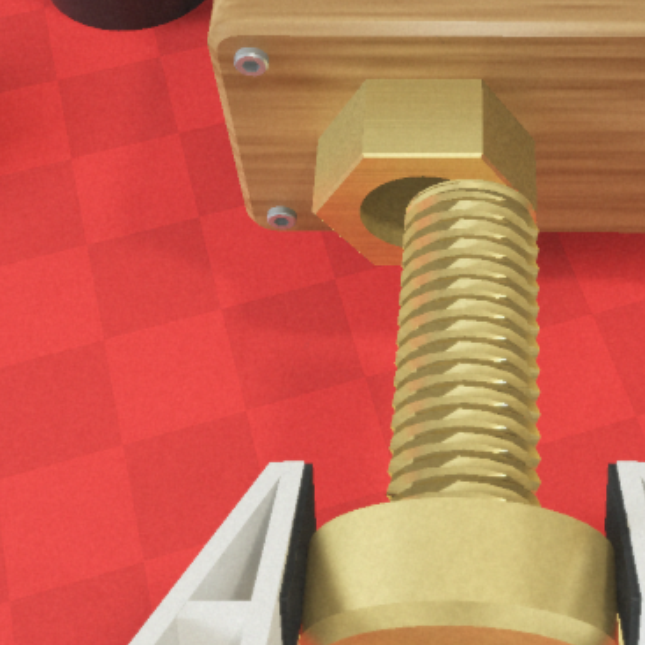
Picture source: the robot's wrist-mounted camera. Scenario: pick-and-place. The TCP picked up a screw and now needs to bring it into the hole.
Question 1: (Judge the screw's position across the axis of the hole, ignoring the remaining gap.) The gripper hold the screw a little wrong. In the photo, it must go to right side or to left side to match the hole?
Left side
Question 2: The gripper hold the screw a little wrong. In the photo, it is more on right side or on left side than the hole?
Right side
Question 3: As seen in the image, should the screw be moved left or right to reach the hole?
Left
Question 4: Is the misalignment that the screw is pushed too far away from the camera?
No
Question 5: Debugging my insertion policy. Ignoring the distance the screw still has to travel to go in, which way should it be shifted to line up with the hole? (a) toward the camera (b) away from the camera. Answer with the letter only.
b
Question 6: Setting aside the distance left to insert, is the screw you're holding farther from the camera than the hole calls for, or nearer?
Nearer
